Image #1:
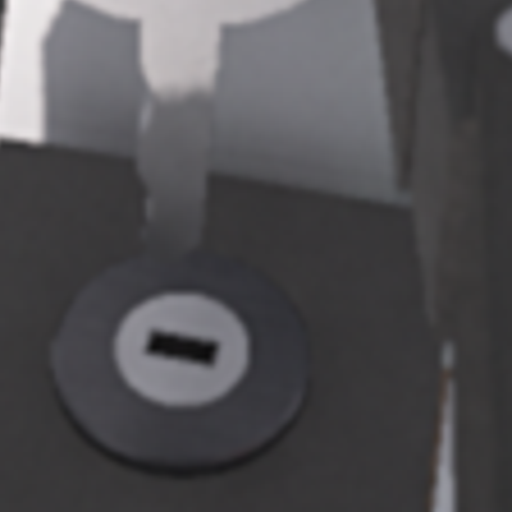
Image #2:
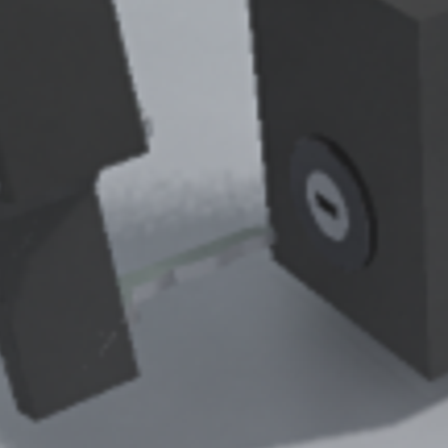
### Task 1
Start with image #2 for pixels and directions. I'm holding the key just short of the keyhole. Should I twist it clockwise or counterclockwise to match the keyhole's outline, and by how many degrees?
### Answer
Clockwise, 12.1 degrees.
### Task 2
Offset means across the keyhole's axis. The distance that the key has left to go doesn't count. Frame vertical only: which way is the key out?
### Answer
Toward the bottom
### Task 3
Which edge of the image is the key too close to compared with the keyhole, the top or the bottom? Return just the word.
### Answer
bottom
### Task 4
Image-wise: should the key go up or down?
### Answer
Up
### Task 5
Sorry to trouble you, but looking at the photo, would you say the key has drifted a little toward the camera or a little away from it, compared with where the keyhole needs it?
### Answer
toward
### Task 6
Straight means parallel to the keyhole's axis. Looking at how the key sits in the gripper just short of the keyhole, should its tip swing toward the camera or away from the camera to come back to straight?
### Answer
Its tip should swing 2.1° away from the camera.
